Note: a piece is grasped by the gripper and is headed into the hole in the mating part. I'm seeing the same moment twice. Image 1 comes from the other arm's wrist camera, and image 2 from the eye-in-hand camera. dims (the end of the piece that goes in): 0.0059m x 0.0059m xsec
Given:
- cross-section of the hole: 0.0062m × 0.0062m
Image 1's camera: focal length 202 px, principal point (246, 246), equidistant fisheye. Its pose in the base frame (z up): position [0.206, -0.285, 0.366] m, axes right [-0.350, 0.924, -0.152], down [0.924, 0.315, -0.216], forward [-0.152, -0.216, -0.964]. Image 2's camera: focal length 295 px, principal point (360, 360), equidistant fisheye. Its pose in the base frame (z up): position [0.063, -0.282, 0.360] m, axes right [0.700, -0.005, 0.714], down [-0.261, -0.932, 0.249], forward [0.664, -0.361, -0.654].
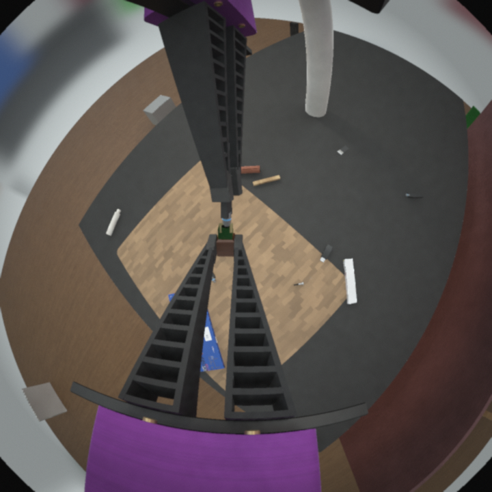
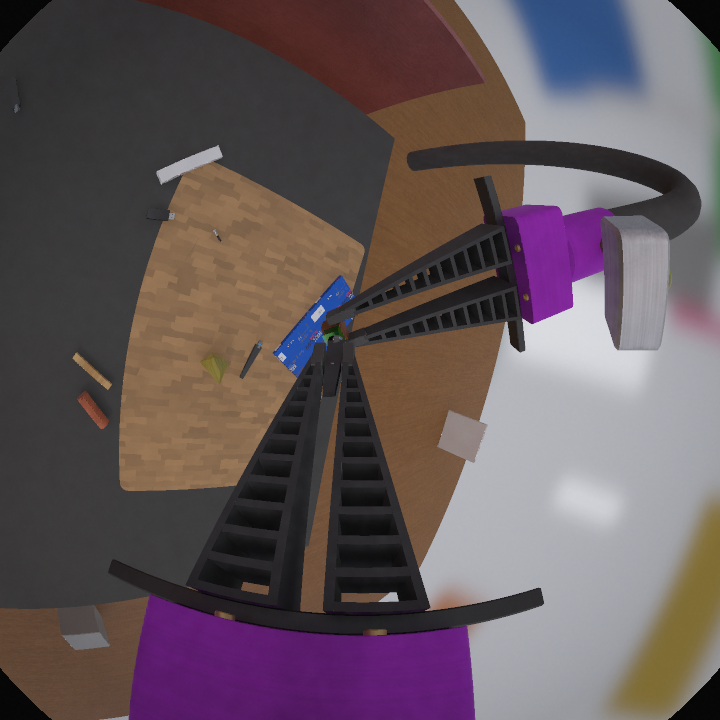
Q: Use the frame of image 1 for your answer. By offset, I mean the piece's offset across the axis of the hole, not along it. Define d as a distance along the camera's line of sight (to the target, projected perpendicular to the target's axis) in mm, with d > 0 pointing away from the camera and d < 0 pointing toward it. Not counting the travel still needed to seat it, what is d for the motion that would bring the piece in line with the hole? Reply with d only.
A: 4.0
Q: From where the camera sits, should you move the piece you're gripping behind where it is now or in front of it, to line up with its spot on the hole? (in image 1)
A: Behind
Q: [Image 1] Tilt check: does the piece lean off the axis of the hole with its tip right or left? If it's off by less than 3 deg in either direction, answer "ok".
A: ok
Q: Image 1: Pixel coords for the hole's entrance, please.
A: (225, 226)
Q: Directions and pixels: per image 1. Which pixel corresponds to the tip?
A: (226, 225)
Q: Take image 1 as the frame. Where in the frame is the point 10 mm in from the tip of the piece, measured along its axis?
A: (226, 212)
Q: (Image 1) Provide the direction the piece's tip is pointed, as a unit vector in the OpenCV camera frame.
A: [-0.02, 0.85, 0.53]
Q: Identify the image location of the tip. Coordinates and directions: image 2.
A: (338, 338)
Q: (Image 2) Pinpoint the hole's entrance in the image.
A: (333, 340)
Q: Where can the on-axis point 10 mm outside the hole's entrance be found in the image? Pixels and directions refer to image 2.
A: (331, 347)
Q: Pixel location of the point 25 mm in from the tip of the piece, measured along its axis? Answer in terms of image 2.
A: (334, 358)
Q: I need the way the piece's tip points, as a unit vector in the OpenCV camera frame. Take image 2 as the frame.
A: [0.00, -0.48, 0.88]
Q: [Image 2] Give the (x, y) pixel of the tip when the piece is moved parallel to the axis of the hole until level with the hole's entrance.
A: (338, 336)
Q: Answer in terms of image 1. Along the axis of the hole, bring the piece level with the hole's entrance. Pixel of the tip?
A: (226, 228)
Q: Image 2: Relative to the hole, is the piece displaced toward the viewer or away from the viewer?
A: Toward the viewer
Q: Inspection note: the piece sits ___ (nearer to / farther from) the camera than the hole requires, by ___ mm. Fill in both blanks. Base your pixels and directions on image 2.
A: Nearer to, 3.2 mm
